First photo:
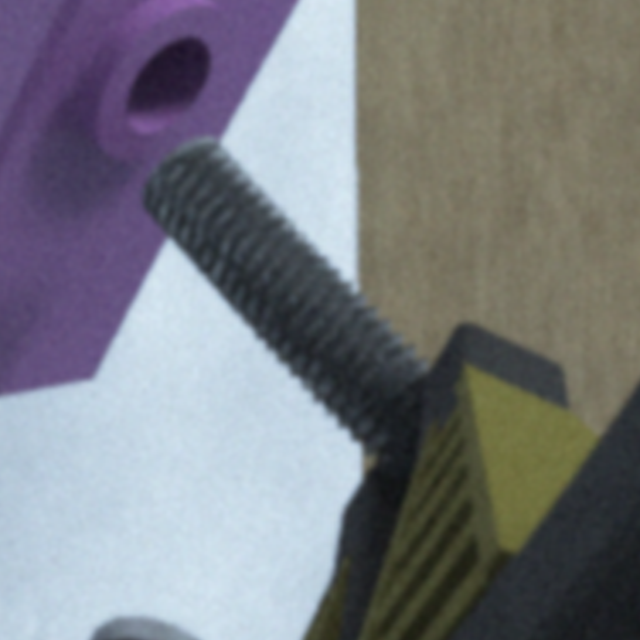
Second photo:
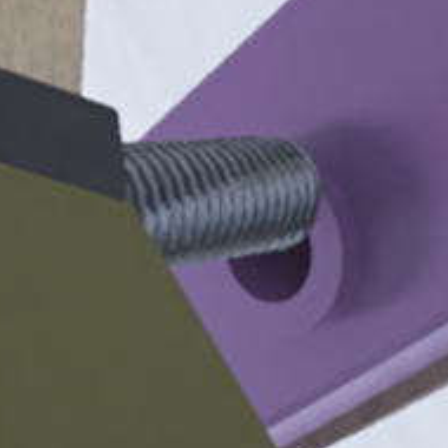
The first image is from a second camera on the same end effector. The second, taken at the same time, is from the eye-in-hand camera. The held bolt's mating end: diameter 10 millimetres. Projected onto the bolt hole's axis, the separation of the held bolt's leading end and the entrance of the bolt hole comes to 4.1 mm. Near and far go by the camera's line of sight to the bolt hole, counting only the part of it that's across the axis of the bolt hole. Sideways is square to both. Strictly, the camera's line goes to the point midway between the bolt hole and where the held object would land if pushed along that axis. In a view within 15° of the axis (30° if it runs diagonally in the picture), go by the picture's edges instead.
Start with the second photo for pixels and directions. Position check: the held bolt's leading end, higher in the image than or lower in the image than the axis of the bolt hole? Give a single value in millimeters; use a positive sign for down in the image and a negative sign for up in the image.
-5
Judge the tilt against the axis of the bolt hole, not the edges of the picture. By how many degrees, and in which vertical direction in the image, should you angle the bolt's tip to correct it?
3° up
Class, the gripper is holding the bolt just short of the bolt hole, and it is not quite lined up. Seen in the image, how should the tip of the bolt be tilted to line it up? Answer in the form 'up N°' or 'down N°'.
up 3°
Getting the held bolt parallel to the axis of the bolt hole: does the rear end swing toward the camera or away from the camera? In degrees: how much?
Away, 7°
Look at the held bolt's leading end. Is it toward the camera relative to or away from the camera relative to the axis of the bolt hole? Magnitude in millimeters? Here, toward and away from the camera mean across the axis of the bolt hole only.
Toward, 6 mm
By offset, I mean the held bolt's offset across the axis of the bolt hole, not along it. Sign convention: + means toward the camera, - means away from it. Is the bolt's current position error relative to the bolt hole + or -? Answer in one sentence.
The error is +.
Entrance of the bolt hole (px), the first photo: (169, 85)
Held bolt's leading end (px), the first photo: (179, 173)
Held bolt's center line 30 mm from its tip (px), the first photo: (393, 405)
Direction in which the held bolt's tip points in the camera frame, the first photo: [-0.69, -0.65, 0.33]
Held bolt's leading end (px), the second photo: (275, 192)
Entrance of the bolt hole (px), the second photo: (266, 247)
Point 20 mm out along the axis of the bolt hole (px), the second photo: (112, 289)
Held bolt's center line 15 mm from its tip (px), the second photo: (172, 203)
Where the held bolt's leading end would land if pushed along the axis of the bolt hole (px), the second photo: (303, 186)
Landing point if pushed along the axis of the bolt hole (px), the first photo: (152, 149)
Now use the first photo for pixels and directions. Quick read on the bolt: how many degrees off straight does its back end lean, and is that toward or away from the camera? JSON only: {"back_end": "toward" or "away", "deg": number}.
{"back_end": "away", "deg": 4}
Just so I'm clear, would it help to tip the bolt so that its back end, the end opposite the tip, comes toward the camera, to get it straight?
Yes
